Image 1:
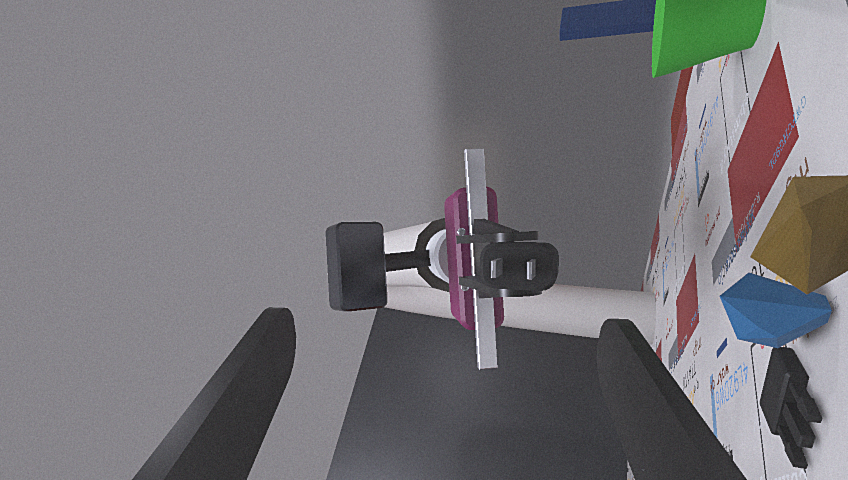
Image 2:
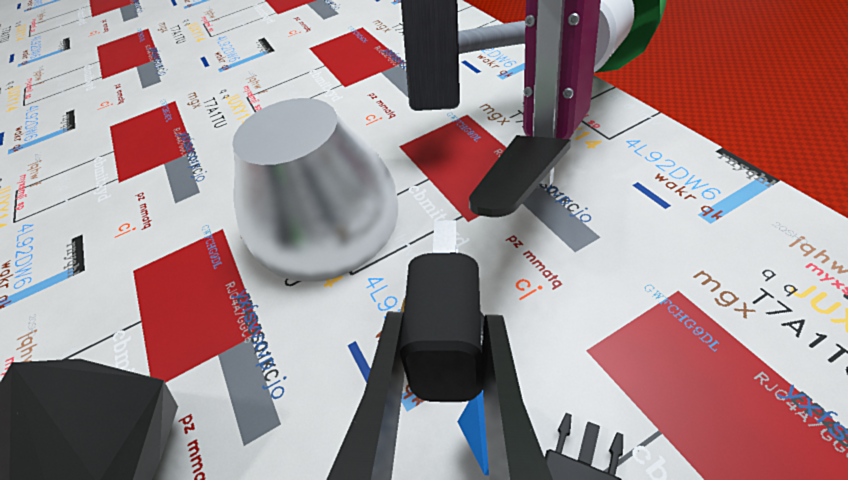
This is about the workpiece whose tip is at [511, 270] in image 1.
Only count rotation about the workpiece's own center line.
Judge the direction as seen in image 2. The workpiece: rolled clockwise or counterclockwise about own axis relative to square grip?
Counterclockwise
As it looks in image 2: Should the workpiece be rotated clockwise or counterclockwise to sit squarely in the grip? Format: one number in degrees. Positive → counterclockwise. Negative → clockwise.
-5
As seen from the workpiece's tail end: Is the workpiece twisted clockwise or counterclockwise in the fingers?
Counterclockwise
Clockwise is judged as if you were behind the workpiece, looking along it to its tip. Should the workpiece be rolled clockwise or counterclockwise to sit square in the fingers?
Clockwise
